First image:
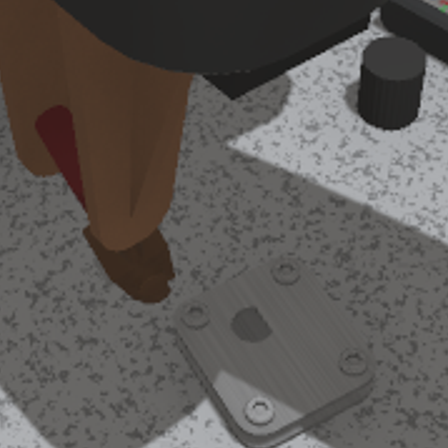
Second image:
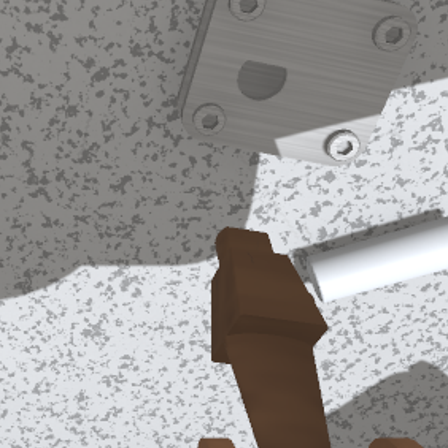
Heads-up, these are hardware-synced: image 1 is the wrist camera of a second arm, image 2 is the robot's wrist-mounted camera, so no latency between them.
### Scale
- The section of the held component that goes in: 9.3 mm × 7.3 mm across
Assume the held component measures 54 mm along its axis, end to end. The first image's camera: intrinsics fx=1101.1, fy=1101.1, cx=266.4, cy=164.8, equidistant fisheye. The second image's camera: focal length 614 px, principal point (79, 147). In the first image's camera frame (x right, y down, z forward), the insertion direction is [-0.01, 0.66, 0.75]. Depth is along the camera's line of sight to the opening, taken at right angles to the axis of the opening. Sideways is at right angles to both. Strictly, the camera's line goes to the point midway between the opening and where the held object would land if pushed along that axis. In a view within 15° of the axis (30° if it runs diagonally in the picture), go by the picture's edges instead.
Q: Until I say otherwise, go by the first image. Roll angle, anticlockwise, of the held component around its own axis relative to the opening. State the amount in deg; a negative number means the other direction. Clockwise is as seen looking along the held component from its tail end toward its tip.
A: 0

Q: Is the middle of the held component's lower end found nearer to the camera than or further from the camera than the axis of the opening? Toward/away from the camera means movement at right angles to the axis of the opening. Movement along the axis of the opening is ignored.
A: Nearer

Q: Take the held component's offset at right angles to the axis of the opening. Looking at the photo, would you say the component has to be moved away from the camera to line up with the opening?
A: Yes

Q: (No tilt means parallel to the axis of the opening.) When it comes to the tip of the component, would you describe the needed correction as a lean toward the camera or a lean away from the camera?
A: Toward

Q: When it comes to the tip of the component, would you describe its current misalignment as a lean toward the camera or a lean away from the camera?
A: Away

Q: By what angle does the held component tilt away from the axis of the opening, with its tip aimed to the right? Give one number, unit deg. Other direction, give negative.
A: 11

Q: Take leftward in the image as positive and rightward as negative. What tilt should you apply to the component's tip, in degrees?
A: 11°
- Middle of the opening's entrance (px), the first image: (252, 323)
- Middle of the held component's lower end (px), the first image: (153, 284)
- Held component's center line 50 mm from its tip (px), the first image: (75, 158)
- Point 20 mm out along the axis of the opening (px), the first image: (252, 273)
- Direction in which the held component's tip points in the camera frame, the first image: [0.18, 0.52, 0.84]
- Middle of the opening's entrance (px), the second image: (262, 78)
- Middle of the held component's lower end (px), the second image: (241, 239)
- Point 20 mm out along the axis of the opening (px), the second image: (293, 116)
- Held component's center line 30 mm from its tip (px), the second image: (283, 402)
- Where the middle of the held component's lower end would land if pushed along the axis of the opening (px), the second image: (212, 168)
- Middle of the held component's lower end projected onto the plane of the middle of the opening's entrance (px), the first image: (161, 351)
